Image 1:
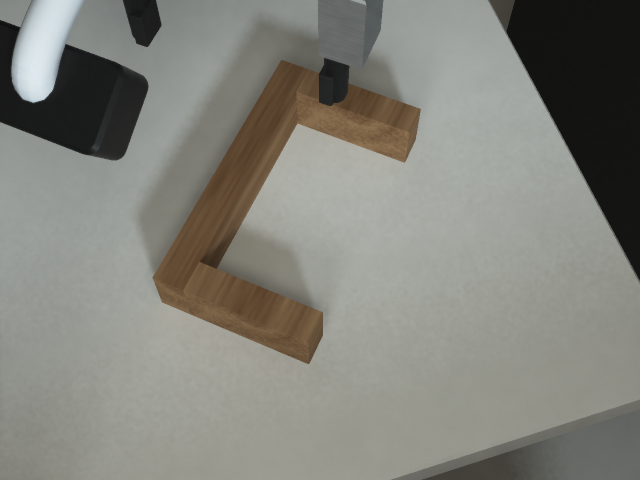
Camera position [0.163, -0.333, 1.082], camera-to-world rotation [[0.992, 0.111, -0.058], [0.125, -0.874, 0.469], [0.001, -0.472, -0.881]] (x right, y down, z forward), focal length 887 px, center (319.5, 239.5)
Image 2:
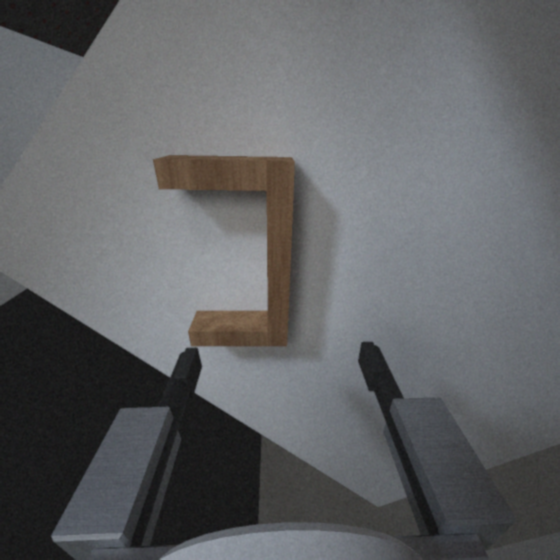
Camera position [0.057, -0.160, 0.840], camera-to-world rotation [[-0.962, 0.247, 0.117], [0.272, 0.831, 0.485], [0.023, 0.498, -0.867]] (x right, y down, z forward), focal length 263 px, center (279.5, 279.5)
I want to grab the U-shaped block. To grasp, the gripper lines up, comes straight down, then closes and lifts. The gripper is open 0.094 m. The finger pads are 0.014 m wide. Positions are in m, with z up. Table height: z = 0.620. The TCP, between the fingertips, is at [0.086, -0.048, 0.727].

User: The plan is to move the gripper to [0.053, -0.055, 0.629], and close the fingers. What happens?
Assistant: It's held firmly, and lifts cleanly.
